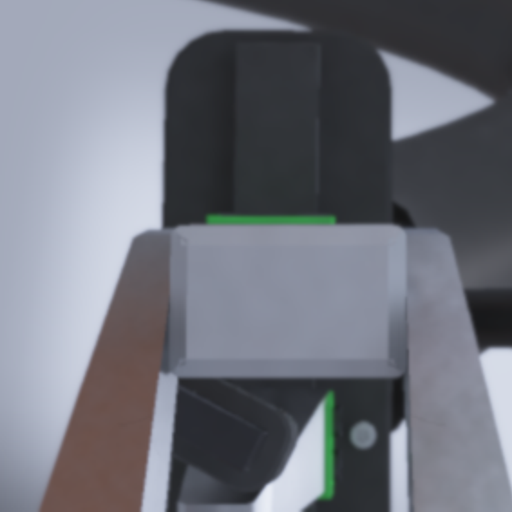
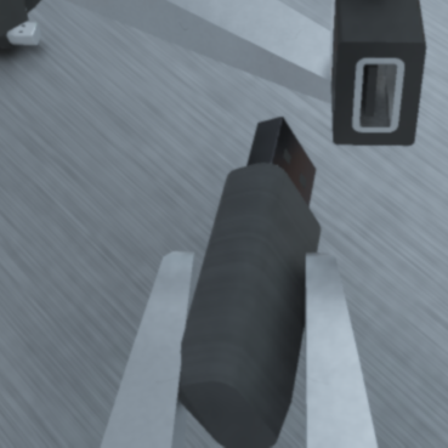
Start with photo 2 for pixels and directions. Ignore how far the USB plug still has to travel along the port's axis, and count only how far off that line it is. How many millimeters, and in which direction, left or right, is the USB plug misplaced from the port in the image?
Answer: 13.8 mm, left
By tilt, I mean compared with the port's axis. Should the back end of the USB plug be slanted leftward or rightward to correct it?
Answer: It should be slanted rightward.
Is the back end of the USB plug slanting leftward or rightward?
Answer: It slants leftward.
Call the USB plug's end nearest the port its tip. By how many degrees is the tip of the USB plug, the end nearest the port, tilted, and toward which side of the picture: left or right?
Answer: 8° to the right
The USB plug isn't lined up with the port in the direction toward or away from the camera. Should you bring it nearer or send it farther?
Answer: Nearer
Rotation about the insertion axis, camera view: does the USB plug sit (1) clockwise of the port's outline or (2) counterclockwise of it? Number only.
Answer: 2
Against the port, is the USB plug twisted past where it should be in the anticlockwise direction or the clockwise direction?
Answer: anticlockwise
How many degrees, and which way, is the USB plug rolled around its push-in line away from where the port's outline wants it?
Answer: 27° counterclockwise.
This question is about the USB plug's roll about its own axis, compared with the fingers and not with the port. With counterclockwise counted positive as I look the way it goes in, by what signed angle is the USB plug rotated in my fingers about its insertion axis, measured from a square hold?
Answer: 27°
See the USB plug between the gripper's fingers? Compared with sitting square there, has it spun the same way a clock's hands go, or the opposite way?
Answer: It has spun the opposite way to a clock's hands, by 27°.
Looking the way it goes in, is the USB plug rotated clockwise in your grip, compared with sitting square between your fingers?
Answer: No
